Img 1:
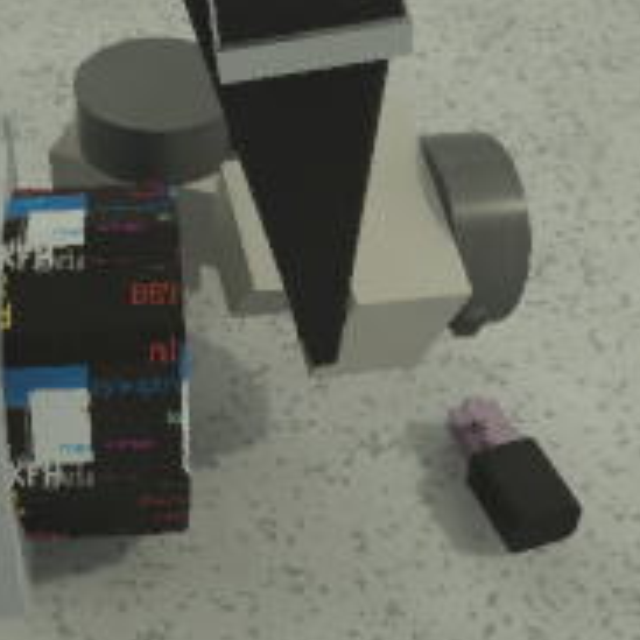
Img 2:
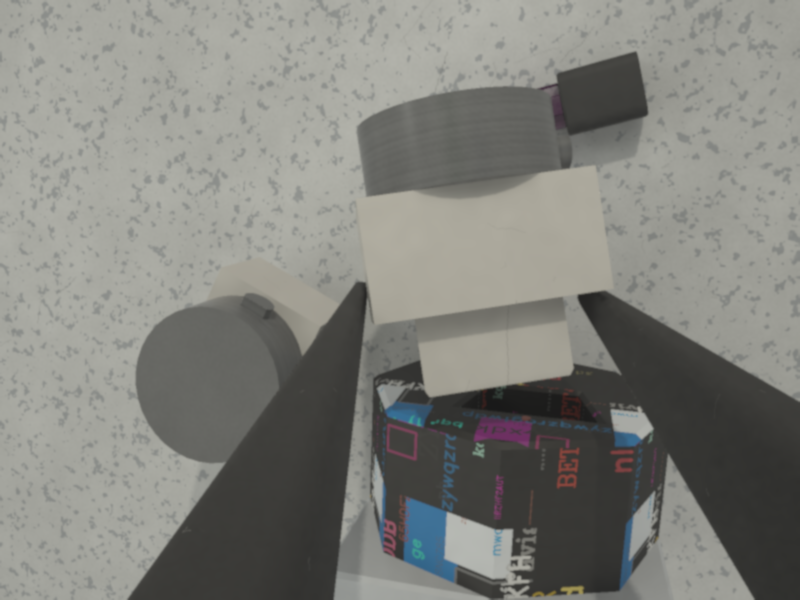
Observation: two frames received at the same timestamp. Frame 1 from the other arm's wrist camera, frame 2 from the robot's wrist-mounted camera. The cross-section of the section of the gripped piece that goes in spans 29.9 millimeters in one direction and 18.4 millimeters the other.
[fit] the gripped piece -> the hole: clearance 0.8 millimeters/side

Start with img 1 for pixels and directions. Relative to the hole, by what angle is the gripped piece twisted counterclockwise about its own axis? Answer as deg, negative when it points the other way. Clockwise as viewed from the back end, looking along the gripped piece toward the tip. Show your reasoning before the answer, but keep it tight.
Across its tip, its midline runs from (212, 191) to (243, 310)
Matched to the hole, that would run from (208, 206) to (248, 296)
So it's rolled about 18° counterclockwise
Answer: 18

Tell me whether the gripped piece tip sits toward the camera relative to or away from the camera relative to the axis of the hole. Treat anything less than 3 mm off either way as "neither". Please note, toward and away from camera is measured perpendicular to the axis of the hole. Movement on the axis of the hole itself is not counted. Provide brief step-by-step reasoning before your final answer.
Img 1: tip at (227, 249), hole at (182, 347)
Img 2: tip at (491, 381), hole at (529, 399)
Let g be the gap along the axis, d the offset away from img 1's camera, and s the offset downward in img 1
s ≈ -19.3 mm
In img 1 it looks 9.8 mm out along the axis: 1.0 g - 0.02 d = 9.8
In img 2 it looks -8.1 mm across the axis (right is positive): -0.7 d + 0.72 s = -8.1
Solving: g = 9.6 mm, d = -8.3 mm
Answer: Toward

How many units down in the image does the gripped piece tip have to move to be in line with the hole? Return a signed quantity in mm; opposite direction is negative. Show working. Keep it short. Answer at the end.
Tip at (227, 249), hole at (182, 347)
Gap along the axis ≈ 9.6 mm
Pushed straight in, it lands at (179, 251)
Its miss has a component of 95.3 px up in the image
Scale that way ≈ 4.95 px/mm
Offset = 95.3 / 4.95 = 19.3 mm
Answer: 19.3

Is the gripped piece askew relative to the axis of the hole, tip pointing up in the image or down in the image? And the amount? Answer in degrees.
3° down

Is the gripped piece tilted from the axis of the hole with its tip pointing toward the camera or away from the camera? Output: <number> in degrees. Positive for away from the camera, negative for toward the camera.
-15
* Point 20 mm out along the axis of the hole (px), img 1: (279, 343)
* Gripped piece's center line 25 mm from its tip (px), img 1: (343, 239)
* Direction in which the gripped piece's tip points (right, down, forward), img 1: [-0.96, 0.10, -0.26]
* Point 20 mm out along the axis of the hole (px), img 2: (535, 317)
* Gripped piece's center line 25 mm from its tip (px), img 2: (474, 263)
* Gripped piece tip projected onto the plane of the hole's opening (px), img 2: (489, 424)
